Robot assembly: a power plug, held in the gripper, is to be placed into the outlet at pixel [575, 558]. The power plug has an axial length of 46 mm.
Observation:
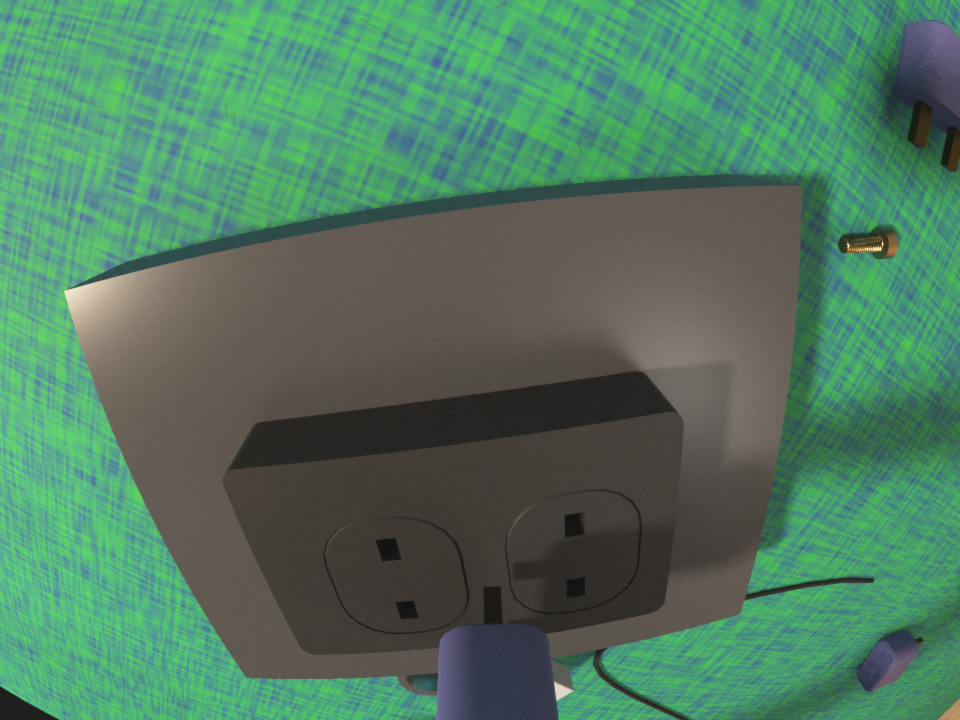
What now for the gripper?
Swing the power plug's back end 3° right, pivoting on its tip. Roll it 7° counterclockwise, as seen from its back end. Move the power plug 23.6 mm right and 10.1 mm closer to the camera. Then slide it straight in.

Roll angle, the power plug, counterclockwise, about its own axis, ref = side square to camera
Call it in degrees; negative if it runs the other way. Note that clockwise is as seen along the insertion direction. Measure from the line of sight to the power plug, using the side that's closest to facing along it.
-2
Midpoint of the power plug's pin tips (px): [491, 622]
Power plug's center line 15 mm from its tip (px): [492, 670]
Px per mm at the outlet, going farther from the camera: 2.8
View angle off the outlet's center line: 45°

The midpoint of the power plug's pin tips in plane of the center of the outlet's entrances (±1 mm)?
No
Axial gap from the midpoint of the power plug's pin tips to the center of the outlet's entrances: 6.7 mm
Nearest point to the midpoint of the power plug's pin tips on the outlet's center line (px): [581, 576]
